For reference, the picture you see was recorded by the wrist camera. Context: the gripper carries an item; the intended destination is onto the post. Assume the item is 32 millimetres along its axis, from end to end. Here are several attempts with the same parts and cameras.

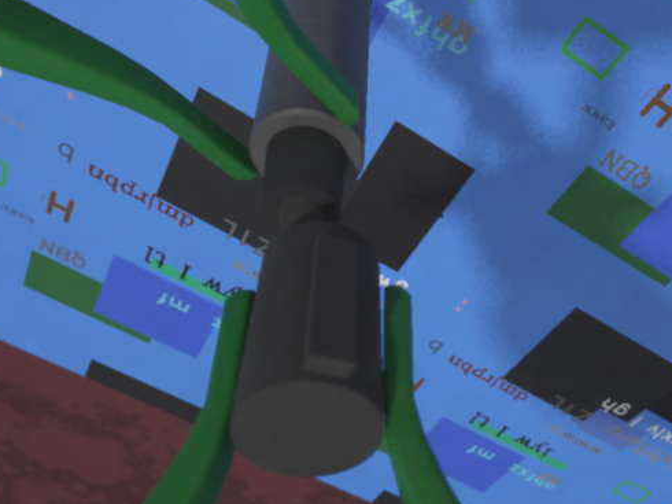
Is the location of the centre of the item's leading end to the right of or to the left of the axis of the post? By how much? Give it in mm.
4 mm right
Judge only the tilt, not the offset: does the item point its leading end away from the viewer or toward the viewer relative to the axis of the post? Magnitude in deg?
13 degrees away

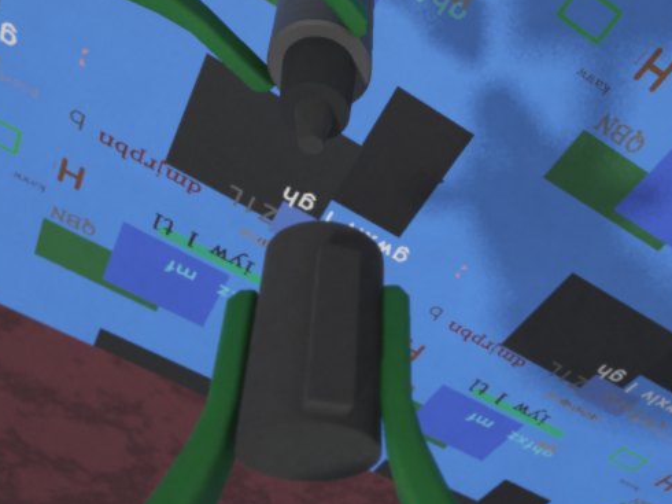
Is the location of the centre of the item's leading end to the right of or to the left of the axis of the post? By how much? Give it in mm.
4 mm right
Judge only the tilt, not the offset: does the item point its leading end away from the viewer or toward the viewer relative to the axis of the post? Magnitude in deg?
0 degrees

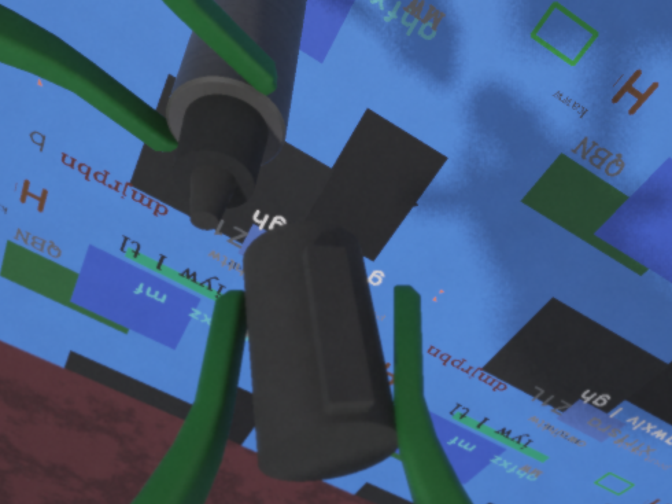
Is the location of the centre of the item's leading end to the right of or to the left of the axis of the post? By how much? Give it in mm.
15 mm right

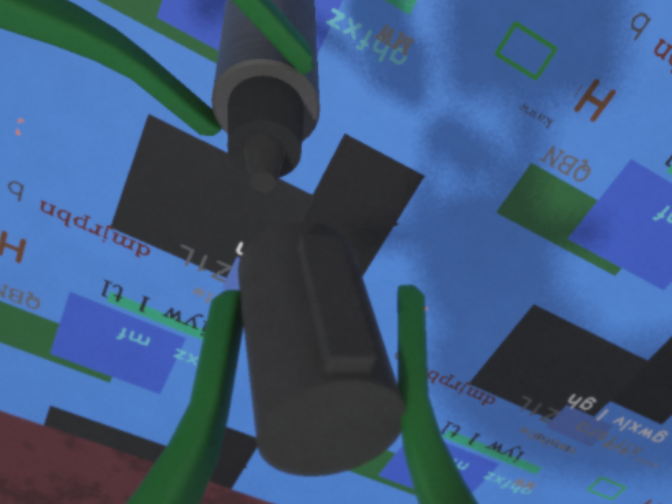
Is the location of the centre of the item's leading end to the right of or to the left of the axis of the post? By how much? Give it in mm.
6 mm right
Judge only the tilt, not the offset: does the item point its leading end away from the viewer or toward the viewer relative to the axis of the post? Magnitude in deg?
7 degrees away

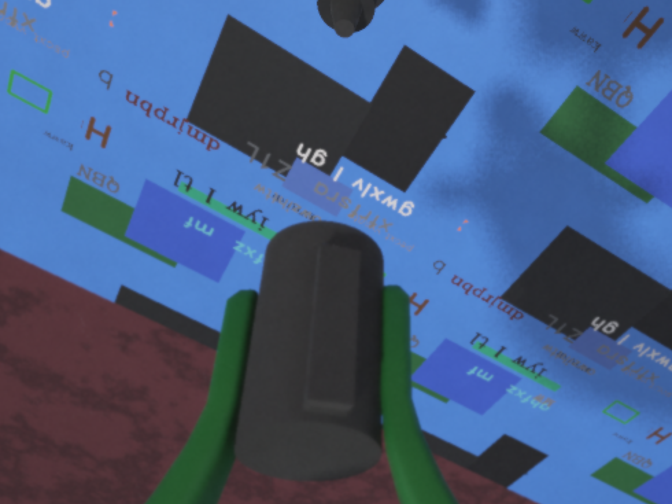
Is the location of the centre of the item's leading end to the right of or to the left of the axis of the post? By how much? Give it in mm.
0 mm
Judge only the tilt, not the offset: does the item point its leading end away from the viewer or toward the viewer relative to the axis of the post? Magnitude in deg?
0 degrees

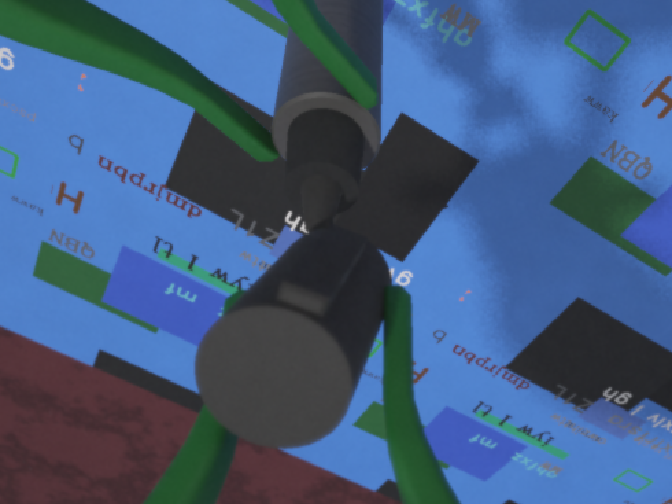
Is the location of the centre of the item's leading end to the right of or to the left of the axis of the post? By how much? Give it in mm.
4 mm right
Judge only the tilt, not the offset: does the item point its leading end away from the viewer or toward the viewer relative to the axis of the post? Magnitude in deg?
30 degrees away

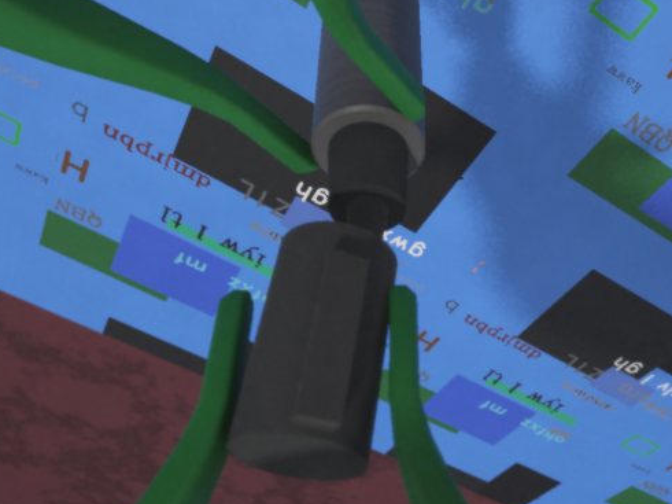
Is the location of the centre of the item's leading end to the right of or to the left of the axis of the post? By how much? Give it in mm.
4 mm left
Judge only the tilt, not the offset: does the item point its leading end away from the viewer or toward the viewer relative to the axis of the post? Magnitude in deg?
1 degree toward

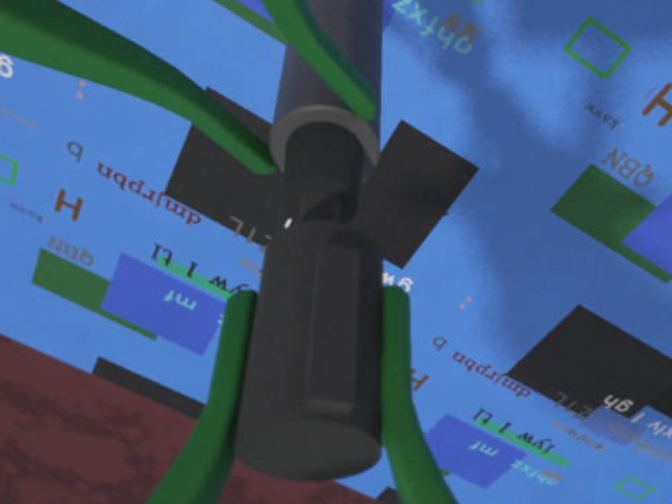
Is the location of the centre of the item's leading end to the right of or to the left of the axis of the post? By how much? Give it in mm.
2 mm right
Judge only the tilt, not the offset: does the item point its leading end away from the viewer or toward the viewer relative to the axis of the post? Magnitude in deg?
0 degrees
